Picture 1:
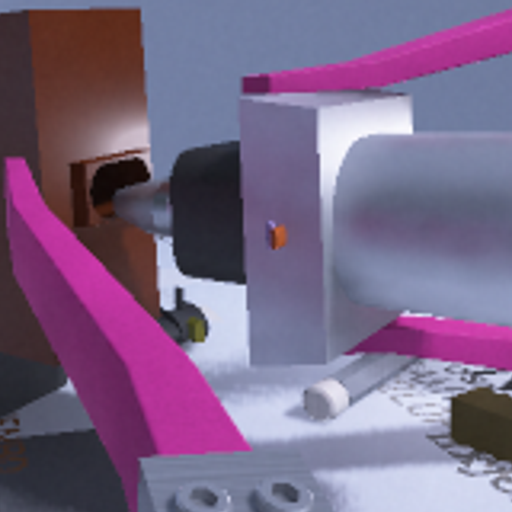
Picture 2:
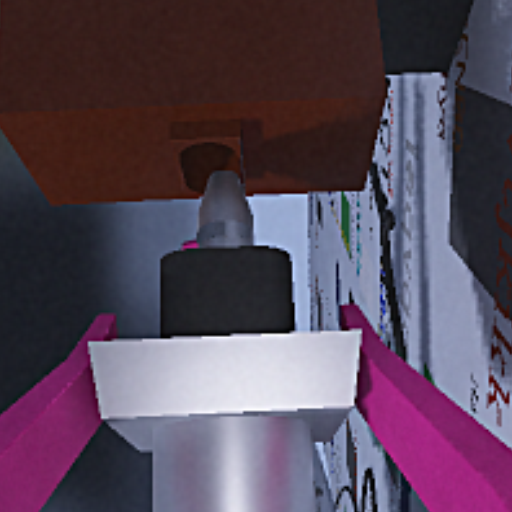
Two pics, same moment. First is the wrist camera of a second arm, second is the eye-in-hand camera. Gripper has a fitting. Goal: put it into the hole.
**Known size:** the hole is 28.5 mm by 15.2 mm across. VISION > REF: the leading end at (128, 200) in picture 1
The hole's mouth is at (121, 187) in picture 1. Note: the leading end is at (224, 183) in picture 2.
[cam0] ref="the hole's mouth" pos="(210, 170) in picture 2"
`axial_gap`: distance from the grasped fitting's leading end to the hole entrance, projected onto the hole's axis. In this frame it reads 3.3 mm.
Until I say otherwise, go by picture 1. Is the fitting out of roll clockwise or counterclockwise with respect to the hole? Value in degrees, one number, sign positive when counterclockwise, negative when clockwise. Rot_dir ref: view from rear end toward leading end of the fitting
-1
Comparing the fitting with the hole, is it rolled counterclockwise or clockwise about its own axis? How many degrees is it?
clockwise, 1 degree
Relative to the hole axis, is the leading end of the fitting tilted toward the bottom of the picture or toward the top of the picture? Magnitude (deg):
0 degrees
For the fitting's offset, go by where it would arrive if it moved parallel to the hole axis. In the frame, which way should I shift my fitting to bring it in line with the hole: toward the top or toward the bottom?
top
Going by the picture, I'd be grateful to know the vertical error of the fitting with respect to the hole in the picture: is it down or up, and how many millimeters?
Down, 3.8 mm
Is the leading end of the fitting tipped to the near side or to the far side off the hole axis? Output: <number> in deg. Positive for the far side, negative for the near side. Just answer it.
0
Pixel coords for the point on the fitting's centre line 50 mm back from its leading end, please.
(301, 212)
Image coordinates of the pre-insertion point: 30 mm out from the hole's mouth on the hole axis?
(216, 191)
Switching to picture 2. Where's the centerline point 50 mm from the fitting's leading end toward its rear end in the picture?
(230, 364)
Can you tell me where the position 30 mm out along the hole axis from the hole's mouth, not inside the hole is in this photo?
(213, 274)
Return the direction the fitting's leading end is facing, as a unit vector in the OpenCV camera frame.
[-0.05, -0.94, 0.33]
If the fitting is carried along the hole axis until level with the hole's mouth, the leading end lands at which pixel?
(224, 172)
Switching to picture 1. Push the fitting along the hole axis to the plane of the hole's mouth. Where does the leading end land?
(119, 200)
